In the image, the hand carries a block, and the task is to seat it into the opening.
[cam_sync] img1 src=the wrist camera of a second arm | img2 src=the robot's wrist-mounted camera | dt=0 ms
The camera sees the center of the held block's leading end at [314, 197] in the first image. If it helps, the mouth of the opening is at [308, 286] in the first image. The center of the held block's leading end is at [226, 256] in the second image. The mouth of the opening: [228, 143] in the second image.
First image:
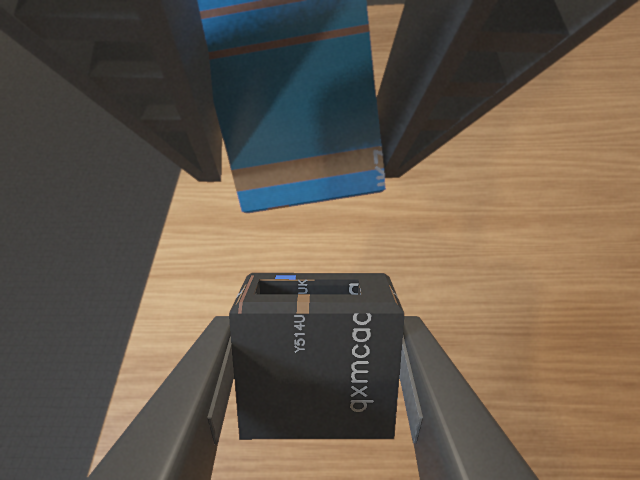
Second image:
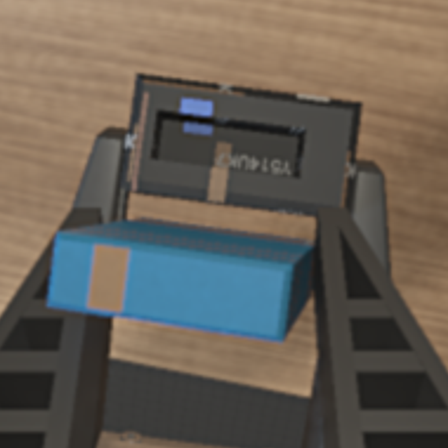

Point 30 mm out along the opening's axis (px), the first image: [307, 180]
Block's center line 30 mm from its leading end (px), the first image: [285, 34]
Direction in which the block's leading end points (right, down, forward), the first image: [0.16, 0.92, 0.37]
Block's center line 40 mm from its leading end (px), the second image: [167, 286]
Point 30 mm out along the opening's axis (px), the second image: [229, 128]
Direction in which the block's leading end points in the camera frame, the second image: [0.17, 0.03, 0.99]
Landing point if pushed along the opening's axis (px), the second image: [225, 250]
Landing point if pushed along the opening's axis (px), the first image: [314, 325]
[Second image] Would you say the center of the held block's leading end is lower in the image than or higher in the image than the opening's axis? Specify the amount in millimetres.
Lower, 20 mm
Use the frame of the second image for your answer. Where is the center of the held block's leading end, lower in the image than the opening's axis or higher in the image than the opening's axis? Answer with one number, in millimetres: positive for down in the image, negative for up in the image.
20
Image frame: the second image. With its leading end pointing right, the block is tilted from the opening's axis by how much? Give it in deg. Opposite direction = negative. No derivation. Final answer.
10
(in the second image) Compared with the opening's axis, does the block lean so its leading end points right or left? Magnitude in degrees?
Right, 10°
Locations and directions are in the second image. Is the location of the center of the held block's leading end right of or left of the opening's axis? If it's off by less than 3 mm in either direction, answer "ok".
ok
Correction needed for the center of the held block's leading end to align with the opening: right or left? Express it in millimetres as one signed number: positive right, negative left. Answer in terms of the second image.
0
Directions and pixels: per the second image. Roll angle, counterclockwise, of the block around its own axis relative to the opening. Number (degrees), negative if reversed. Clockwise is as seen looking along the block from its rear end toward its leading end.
0
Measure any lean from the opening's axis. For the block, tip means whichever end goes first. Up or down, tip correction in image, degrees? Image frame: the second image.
Down 3°
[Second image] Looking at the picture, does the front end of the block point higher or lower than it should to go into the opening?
higher
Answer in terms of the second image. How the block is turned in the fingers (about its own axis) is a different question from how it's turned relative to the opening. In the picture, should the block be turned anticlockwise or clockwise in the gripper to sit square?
anticlockwise
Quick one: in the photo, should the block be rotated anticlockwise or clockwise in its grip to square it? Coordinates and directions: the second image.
It should be rotated anticlockwise in its grip.
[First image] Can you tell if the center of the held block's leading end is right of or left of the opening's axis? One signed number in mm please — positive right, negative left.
2
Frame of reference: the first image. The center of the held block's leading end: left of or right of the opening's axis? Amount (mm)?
Right, 2 mm
